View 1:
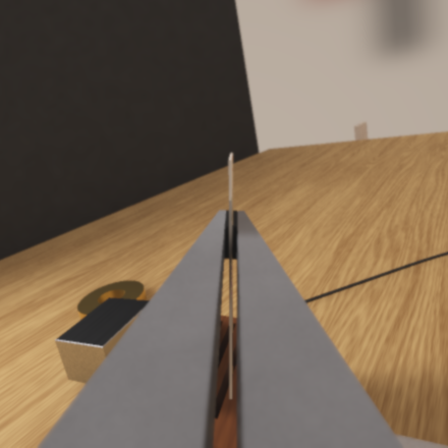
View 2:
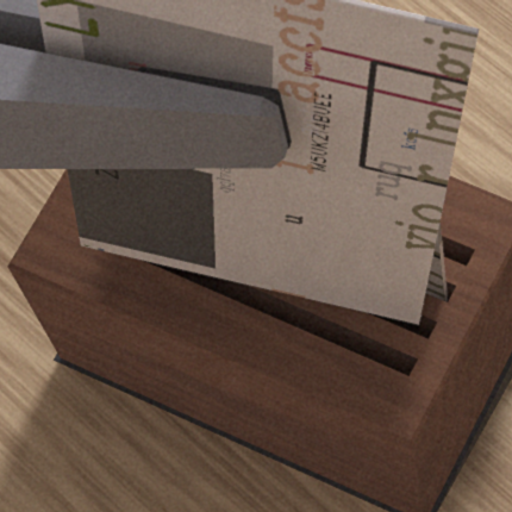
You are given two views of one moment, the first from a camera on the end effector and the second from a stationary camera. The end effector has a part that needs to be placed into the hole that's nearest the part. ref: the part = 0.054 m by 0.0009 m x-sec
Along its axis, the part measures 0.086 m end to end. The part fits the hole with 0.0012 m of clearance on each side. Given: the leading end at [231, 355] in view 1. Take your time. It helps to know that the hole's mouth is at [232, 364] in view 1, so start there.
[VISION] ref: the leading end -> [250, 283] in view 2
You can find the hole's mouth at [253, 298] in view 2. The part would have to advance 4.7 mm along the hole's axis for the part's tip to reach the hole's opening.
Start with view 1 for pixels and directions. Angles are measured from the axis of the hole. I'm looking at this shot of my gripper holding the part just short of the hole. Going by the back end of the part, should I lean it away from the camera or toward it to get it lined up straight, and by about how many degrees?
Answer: Toward the camera, 8°

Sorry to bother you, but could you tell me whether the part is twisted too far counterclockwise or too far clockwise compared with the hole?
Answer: Counterclockwise

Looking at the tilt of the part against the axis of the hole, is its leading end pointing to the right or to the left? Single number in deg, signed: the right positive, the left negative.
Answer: 1
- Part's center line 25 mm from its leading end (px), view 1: [231, 301]
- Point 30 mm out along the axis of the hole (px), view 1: [234, 304]
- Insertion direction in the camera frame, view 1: [-0.02, 0.95, 0.31]
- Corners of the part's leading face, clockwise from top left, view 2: [91, 243], [411, 317], [410, 322], [89, 248]
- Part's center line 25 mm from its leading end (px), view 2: [250, 211]
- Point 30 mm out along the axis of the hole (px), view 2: [226, 213]
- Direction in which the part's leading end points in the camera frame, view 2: [-0.08, 0.33, 0.94]
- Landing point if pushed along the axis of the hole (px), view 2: [254, 295]
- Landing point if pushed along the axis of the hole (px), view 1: [231, 364]
